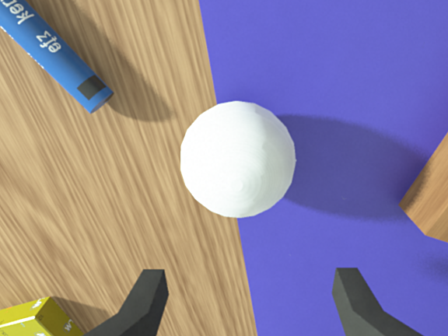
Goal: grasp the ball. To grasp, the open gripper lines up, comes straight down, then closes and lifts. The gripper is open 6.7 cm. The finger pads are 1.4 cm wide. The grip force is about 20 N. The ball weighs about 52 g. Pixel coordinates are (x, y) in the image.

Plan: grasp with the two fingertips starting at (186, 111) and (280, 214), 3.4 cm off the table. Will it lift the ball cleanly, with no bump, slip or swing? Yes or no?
Yes
